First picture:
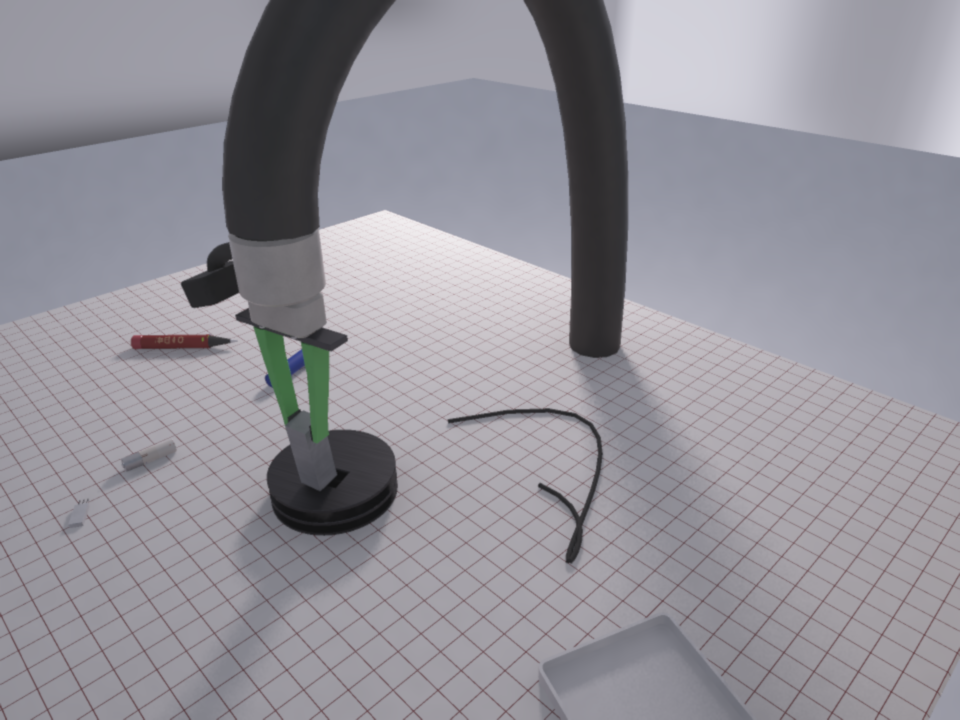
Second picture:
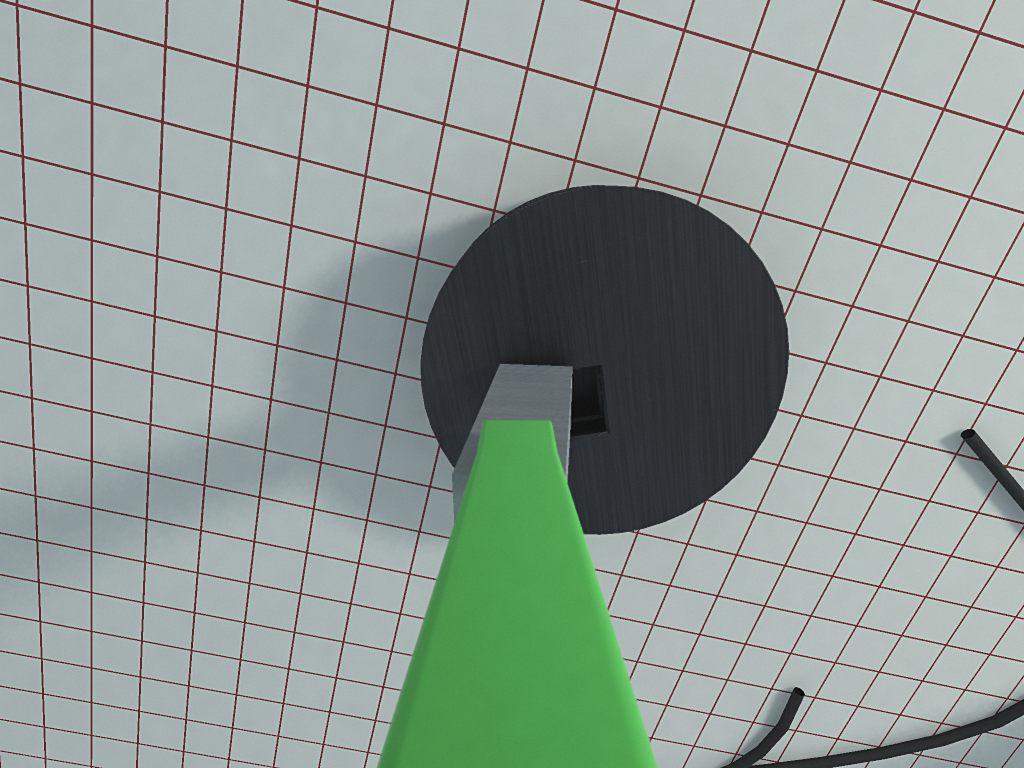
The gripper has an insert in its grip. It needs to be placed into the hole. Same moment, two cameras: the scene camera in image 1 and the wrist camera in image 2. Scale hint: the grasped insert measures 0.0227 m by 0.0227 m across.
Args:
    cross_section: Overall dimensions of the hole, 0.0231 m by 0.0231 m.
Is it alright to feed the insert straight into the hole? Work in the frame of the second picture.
Not yet. Tilt the insert's tail end 7° right, pivoting on its leading end. Turn it 9° counterclockwise, as seen from its tail end. Move the insert 10.0 mm right and 6.0 mm away from the camera. Then push it straight in.
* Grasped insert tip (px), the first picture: (319, 478)
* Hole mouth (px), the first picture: (331, 476)
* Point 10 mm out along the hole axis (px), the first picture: (330, 468)
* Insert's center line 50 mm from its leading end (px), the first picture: (308, 437)
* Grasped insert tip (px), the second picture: (535, 398)
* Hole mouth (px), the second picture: (568, 406)
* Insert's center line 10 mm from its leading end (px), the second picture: (532, 411)
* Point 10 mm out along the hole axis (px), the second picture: (571, 418)
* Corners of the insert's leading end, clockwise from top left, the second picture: (500, 363), (572, 366), (570, 432), (500, 429)
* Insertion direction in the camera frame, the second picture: [0.00, -0.34, 0.94]
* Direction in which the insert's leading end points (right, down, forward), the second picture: [0.11, -0.35, 0.93]
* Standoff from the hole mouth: 4.0 mm
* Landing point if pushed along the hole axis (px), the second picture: (535, 394)
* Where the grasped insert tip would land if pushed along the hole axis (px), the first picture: (319, 481)
